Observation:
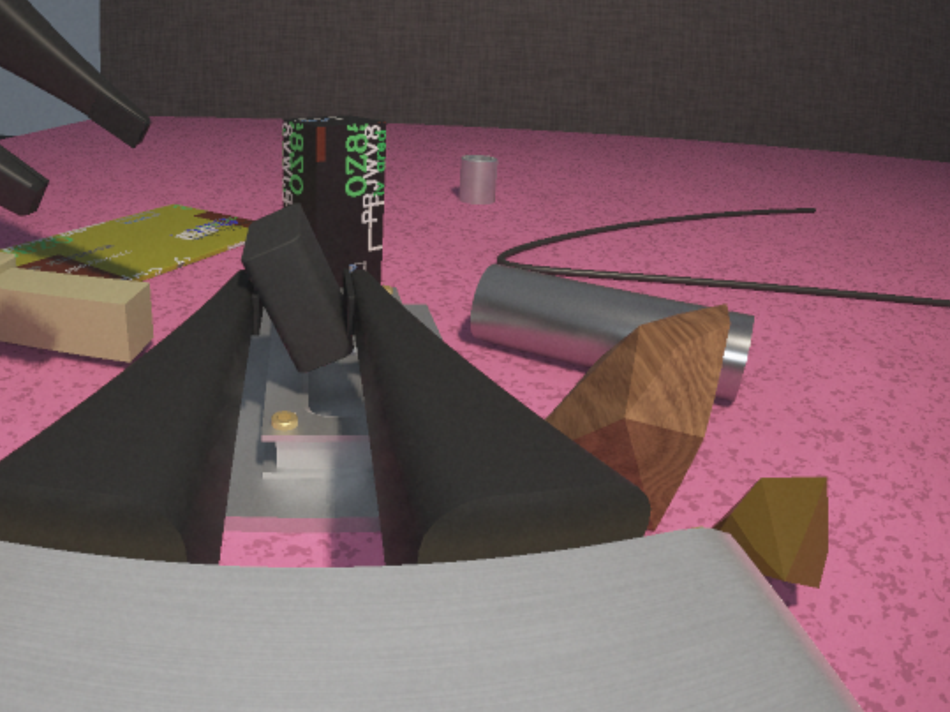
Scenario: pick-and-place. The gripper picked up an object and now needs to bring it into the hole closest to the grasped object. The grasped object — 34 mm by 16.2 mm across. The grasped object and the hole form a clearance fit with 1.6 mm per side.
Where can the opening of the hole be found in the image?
[342, 378]
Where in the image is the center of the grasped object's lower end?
[324, 336]
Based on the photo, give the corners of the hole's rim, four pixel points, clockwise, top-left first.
[307, 350], [370, 349], [384, 412], [308, 413]
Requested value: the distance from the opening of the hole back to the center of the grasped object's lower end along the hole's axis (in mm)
12.2 mm
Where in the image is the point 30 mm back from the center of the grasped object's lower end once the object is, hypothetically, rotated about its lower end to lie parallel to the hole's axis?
[325, 233]
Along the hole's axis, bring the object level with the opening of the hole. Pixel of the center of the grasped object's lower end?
[323, 374]
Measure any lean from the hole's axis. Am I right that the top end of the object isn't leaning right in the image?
Yes
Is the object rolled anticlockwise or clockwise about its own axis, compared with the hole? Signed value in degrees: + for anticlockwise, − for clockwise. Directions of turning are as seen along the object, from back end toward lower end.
-0.2
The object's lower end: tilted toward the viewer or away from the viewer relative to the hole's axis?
away
